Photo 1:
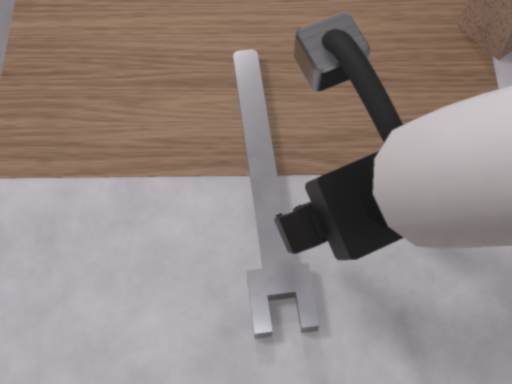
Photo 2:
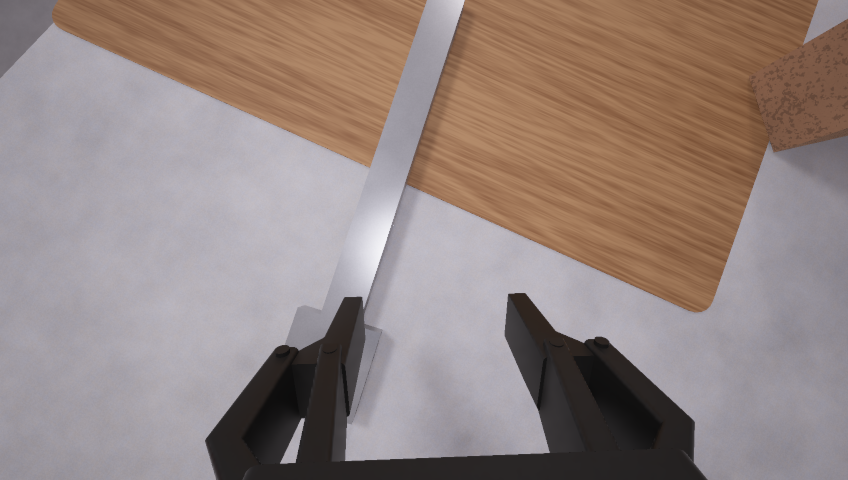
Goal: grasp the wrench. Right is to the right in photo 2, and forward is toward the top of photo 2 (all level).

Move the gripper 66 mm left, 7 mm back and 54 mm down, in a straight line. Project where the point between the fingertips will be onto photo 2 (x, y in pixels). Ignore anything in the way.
(317, 317)

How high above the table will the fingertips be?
4 mm

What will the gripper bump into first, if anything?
The wrench

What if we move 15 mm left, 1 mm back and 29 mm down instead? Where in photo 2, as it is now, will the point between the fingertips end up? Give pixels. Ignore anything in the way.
(402, 312)

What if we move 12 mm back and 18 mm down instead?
(433, 337)

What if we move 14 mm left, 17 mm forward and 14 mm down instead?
(405, 278)

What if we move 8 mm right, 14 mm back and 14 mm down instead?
(450, 343)

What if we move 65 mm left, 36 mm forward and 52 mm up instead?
(228, 218)

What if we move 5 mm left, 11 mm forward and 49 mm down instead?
(422, 286)

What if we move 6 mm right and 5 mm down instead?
(447, 315)

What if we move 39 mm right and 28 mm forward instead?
(521, 253)
